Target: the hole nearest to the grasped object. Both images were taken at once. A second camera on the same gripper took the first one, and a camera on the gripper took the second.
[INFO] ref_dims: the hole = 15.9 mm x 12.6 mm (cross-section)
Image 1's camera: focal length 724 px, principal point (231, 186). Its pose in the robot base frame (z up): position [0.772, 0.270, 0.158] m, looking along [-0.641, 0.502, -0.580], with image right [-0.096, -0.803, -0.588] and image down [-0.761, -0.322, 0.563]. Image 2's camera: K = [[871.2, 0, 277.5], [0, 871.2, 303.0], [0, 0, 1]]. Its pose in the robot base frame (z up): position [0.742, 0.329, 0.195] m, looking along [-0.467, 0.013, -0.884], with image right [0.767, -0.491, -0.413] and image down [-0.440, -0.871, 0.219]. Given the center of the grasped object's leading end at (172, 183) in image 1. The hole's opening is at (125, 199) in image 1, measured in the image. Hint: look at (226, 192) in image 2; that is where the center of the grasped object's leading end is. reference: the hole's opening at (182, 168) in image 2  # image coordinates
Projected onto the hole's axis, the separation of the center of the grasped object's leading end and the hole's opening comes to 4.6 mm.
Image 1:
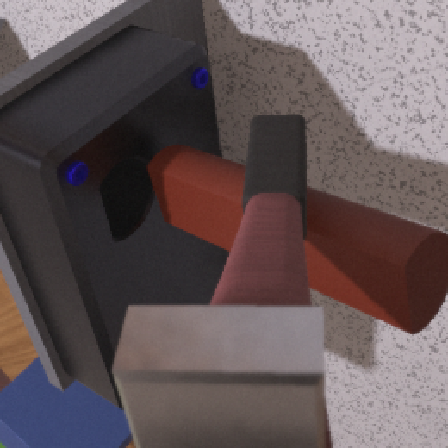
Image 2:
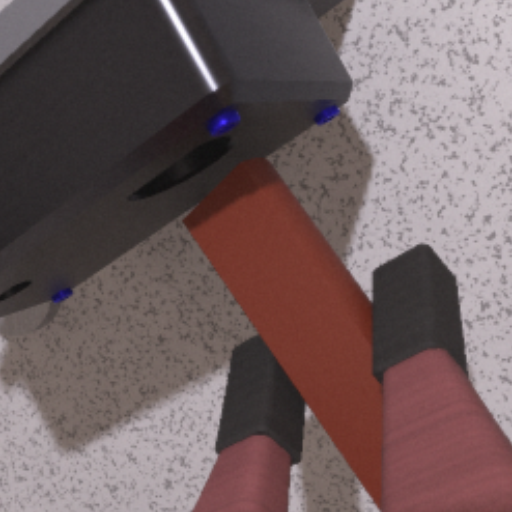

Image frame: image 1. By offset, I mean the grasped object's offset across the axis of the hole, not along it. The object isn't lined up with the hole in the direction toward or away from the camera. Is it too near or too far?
Too far
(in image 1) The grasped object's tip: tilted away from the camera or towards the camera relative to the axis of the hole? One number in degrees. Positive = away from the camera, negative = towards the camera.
12.4
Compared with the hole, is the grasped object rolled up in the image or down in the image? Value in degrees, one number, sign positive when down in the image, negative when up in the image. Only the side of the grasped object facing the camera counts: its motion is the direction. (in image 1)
-1.1
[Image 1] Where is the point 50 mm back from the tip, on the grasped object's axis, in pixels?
(394, 271)
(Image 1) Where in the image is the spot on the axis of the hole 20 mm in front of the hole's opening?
(210, 237)
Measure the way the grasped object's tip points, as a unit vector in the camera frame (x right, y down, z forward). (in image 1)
[-0.69, -0.26, 0.68]
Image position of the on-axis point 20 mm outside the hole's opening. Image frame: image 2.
(255, 298)
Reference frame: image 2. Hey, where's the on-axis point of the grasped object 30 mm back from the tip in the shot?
(347, 363)
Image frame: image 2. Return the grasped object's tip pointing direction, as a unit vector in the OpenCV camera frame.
[-0.56, -0.80, 0.21]
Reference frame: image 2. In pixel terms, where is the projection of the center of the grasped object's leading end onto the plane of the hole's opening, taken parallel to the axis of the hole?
(211, 164)
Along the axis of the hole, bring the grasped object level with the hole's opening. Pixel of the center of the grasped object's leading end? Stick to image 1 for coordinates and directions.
(154, 175)
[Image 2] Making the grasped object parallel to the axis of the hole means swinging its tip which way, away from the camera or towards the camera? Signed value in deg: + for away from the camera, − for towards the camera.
-11.3
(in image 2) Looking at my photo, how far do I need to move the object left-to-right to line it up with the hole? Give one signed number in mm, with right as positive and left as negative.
-3.8 mm
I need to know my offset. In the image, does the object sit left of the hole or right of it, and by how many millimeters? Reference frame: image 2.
Right of it, 3.8 mm
